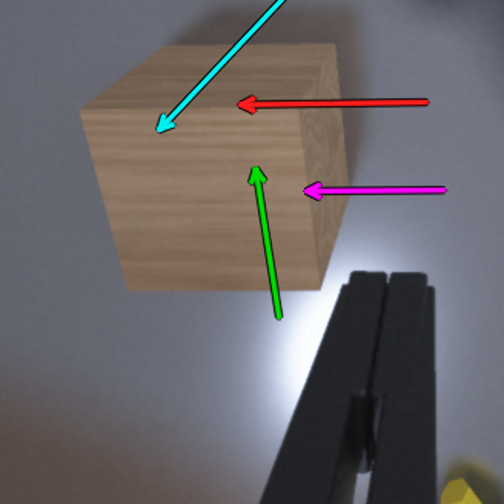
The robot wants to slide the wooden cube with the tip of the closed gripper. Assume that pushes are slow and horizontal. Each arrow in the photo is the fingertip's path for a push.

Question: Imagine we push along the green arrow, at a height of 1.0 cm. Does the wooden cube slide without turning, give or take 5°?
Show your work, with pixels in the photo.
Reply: The push goes from (279, 317) to (255, 169).
In the photo, it goes mostly up.
The center of mass is at (236, 160). Projected to the push's height, it's at (251, 139).
The push's line passes through the center of mass.
Pushing up, through the center of mass, slides it with almost no turn.
Answer: Yes.
